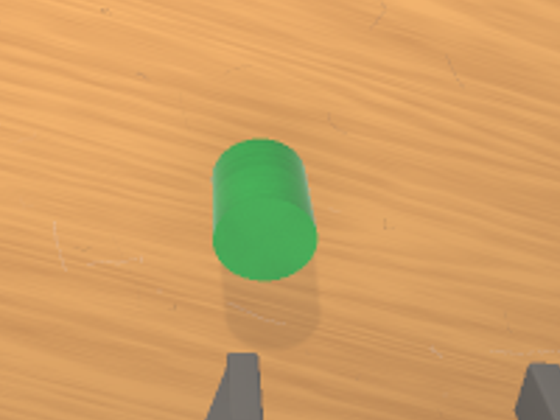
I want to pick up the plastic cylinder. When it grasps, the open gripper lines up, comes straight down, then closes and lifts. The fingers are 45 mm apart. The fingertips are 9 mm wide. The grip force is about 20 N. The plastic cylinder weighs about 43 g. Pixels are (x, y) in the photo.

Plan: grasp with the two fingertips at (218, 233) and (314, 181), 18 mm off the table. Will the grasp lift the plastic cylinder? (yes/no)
yes
